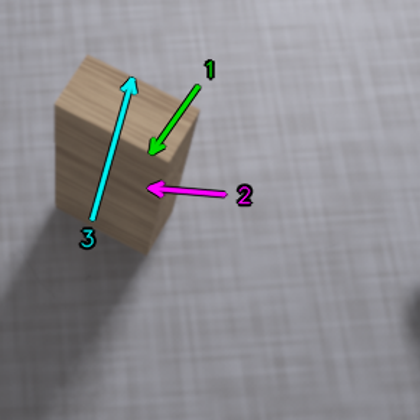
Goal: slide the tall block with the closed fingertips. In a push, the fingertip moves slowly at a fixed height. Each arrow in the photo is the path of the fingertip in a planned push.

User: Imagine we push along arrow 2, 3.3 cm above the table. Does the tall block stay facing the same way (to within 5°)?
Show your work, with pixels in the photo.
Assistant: The push goes from (224, 194) to (150, 188).
In the photo, it goes mostly left.
The center of mass is at (119, 163). Projected to the push's height, it's at (116, 185).
The push's line passes through the center of mass.
Pushing left, through the center of mass, slides it with almost no turn.
Answer: Yes
